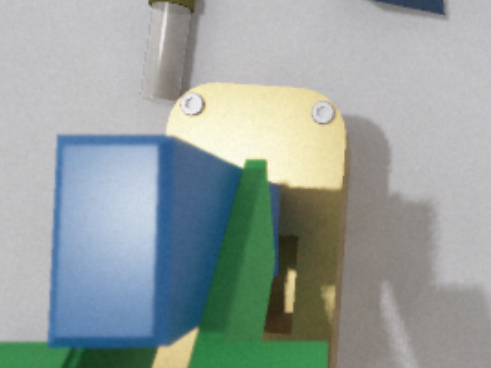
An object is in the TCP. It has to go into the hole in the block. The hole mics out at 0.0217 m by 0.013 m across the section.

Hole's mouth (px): (265, 282)
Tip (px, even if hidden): (254, 229)
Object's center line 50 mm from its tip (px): (206, 232)
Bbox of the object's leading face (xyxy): [234, 190, 274, 268]
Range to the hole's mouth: 16.0 cm
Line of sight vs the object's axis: 8.3°
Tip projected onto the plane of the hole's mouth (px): (254, 229)
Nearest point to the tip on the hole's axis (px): (265, 283)
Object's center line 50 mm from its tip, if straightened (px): (200, 236)
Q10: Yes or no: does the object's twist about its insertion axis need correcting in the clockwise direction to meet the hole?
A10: Yes
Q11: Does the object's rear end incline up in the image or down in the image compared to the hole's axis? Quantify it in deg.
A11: Up, 0.6°
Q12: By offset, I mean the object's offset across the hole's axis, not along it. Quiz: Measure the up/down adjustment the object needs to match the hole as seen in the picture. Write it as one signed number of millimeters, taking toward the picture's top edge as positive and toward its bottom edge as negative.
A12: -11.9 mm
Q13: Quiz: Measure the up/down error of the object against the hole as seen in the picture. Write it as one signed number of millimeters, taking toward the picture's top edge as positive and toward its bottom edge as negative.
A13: +11.9 mm
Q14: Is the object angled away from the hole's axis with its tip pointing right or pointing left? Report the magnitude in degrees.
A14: Left, 1.0°
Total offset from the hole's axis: 12.1 mm
